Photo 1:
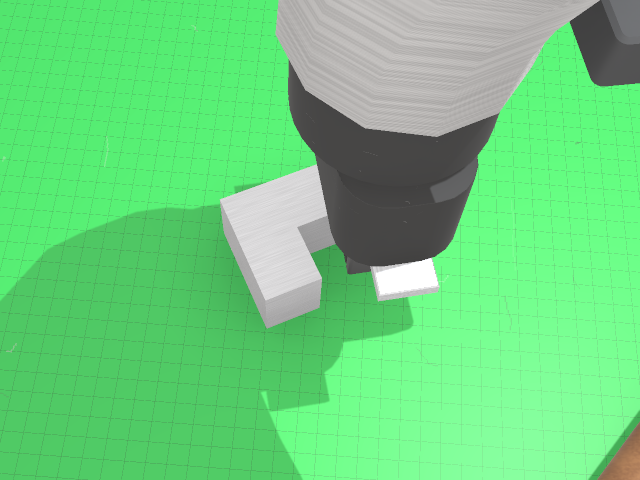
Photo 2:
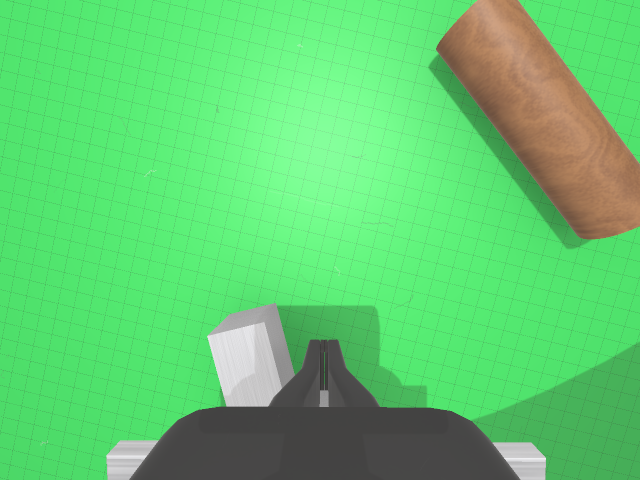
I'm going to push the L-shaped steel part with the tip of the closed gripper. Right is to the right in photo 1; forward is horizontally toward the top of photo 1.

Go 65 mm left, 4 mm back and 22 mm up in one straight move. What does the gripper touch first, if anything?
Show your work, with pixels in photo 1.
Path of the gripper's tip: (364, 257) to (218, 241)
Height above the table: 21 mm to 43 mm
After 16 mm, a finger hits the L-shaped steel part at (314, 263).
Answer: The L-shaped steel part
